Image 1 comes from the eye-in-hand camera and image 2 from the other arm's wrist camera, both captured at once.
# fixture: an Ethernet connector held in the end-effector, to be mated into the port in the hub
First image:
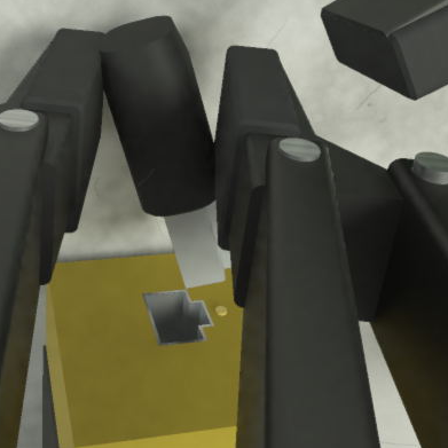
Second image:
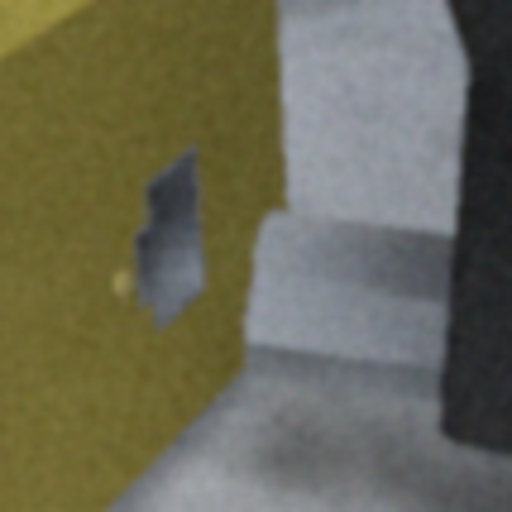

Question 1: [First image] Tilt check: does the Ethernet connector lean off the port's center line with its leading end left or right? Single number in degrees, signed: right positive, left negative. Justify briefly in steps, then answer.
Leading end at [205, 264]
30 mm back along its center line: [158, 107]
If it were straight, that would be at [221, 104]
The difference has a component of 62.9 px left
At about 6.4 px/mm, that's 62.9 / 6.4 = 9.8 mm
Its tail end leans asin(9.8 / 30) = 19° that way, so its leading end points right
Answer: 19
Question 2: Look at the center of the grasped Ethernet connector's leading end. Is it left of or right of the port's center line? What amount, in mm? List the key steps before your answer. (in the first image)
Leading end at [205, 264], port at [173, 316]
Gap along the axis ≈ 10.1 mm
Pushed straight in, it lands at [200, 312]
Its miss has a component of 26.7 px right
Scale that way ≈ 5.76 px/mm
Offset = 26.7 / 5.76 = 4.6 mm
Answer: Right, 4.6 mm
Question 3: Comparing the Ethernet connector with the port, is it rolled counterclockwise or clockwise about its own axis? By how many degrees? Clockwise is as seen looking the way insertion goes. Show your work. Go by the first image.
Across its leading end, its midline runs from [180, 269] to [230, 259]
Matched to the port, that would run from [181, 273] to [229, 255]
So it's rolled about 16° clockwise
Answer: Clockwise, 16°
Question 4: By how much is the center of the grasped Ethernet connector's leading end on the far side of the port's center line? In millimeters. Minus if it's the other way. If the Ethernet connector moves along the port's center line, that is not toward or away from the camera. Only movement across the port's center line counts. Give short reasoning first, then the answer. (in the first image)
The first image: leading end at [205, 264], port at [173, 316]
The second image: leading end at [257, 292], port at [174, 238]
Let g be the gap along the axis, d the offset away from the first image's camera, and s the offset to the right in the first image
s ≈ 4.6 mm
In the first image it looks 8.9 mm out along the axis: 0.77 g + 0.64 d - 0.01 s = 8.9
In the second image it looks 2.8 mm across the axis (down is positive): 0.98 d + 0.2 s = 2.8
Solving: g = 10.0 mm, d = 1.9 mm
Answer: 1.9
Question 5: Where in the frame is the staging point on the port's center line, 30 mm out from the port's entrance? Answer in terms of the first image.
[186, 164]
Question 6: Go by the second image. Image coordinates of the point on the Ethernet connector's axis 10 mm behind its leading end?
[385, 309]
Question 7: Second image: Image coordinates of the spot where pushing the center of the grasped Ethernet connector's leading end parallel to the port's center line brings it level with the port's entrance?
[144, 268]
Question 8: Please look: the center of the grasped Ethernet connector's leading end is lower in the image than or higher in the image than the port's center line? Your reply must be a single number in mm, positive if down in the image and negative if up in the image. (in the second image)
2.9
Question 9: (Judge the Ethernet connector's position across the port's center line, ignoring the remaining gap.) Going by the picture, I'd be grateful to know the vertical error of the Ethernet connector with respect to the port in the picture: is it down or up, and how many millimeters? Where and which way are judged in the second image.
Down, 2.9 mm
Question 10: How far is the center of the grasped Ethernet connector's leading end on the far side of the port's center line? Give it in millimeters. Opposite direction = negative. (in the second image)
-4.1
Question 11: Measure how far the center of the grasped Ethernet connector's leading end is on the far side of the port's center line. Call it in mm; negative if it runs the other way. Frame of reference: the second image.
-4.1
